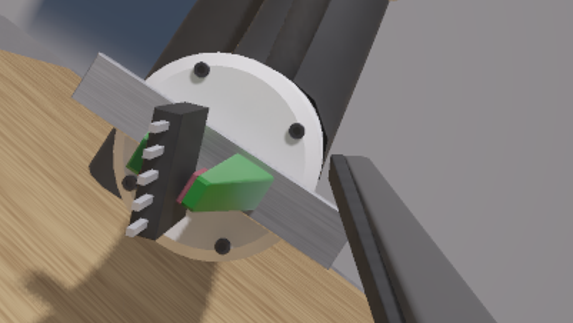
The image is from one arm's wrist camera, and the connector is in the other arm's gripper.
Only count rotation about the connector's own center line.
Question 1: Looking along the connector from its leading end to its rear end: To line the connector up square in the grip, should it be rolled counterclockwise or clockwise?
clockwise
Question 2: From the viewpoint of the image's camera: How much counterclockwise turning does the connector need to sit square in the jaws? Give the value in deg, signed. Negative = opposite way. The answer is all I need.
-19.5
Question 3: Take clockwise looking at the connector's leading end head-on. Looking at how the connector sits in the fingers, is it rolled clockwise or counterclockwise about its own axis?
counterclockwise
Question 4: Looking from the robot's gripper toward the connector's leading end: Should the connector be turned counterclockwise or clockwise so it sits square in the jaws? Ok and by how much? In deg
counterclockwise, 19.5 degrees
